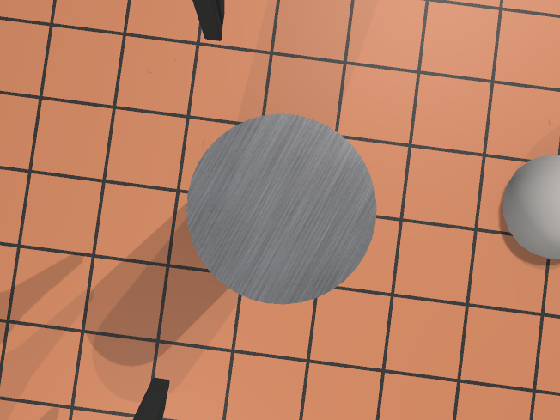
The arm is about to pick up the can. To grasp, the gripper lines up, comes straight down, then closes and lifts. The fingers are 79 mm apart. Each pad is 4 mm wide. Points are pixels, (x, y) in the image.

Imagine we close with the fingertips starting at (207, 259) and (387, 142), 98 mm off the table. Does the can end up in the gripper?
Yes.
